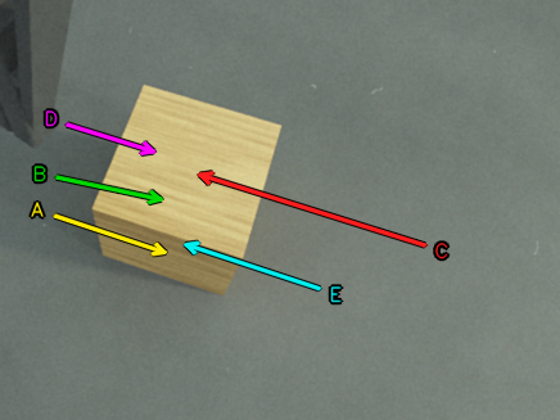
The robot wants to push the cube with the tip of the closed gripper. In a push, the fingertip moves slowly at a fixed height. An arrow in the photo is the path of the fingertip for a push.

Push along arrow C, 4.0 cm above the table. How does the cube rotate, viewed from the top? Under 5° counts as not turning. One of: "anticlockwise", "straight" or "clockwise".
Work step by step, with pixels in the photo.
The push goes from (424, 245) to (200, 175).
In the photo, it goes mostly left.
The center of mass is at (185, 195). Projected to the push's height, it's at (189, 172).
The push's line passes through the center of mass.
Pushing left, through the center of mass, slides it with almost no turn.
Answer: straight
